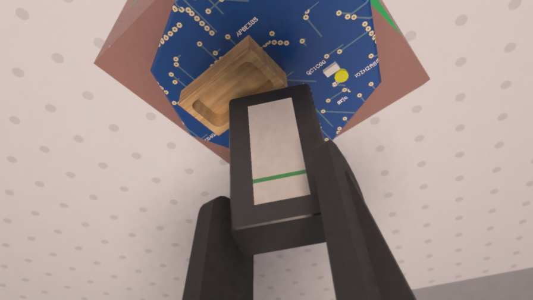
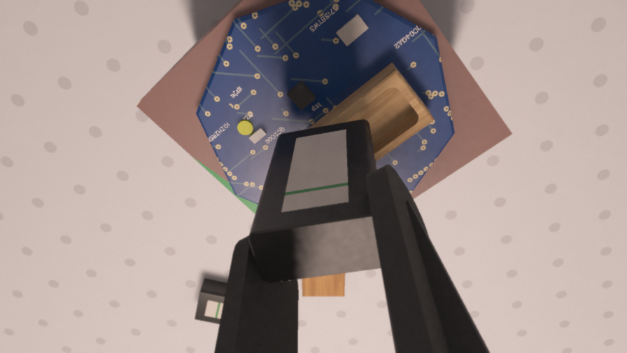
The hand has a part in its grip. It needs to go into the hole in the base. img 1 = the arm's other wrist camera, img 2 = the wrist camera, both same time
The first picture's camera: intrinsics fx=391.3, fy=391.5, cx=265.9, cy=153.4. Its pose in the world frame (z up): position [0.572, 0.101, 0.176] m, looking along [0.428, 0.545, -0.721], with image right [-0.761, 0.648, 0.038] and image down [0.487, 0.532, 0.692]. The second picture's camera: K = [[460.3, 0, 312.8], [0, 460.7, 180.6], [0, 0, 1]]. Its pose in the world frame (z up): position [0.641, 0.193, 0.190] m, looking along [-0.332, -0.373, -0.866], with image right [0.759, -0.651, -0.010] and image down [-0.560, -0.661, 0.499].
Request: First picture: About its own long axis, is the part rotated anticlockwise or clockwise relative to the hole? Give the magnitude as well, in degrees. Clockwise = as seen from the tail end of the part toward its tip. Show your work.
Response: Across its tip, its midline runs from (232, 114) to (311, 97)
Matched to the hole, that would run from (242, 127) to (304, 83)
So it's rolled about 29° clockwise
Answer: 29° clockwise
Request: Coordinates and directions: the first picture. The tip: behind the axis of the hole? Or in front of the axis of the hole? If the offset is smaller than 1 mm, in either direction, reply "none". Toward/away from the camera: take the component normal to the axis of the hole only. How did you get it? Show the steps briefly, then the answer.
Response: The first picture: tip at (271, 106), hole at (232, 96)
The second picture: tip at (326, 146), hole at (369, 130)
Let g be the gap along the axis, d the offset away from the first picture's camera, and s the offset to the right in the first picture
s ≈ 11.3 mm
In the first picture it looks 2.1 mm out along the axis: 0.58 g + 0.81 d - 0.07 s = 2.1
In the second picture it looks 1.2 mm out along the axis: 0.41 g - 0.87 d - 0.25 s = 1.2
Solving: g = 6.9 mm, d = -1.4 mm
Answer: In front
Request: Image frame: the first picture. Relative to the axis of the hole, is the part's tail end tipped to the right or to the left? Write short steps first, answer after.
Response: Tip at (271, 106)
30 mm back along its center line: (283, 189)
If it were straight, that would be at (278, 187)
The difference has a component of 5.0 px to the right
At about 4.45 px/mm, that's 5.0 / 4.45 = 1.1 mm
Its tail end leans asin(1.1 / 30) = 2° that way, so its tip points to the left
Answer: Right
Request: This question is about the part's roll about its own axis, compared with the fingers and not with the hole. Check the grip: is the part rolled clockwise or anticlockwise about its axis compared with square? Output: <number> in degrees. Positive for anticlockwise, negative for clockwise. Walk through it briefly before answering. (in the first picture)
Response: Across its tip, its midline runs from (232, 114) to (311, 97)
Square in the fingers, that would run from (238, 124) to (307, 86)
So it's rolled about 21° clockwise
Answer: -21
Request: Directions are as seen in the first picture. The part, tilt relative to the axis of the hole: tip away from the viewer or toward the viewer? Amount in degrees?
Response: 2° toward
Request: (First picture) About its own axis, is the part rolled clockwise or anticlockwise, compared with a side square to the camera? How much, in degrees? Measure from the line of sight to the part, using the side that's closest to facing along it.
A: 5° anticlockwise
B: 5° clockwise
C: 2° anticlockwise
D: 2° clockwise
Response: A
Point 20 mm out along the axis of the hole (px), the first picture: (230, 142)
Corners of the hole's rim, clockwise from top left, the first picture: (189, 105), (248, 58), (276, 86), (218, 129)
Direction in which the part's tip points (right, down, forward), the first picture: [-0.08, -0.71, 0.70]
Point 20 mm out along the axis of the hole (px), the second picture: (378, 167)
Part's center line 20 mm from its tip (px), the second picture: (323, 186)
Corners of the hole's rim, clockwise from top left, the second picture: (319, 141), (393, 83), (422, 119), (348, 172)
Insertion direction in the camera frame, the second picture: [0.01, -0.50, 0.87]
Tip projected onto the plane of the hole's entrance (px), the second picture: (325, 135)
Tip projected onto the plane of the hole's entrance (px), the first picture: (270, 92)
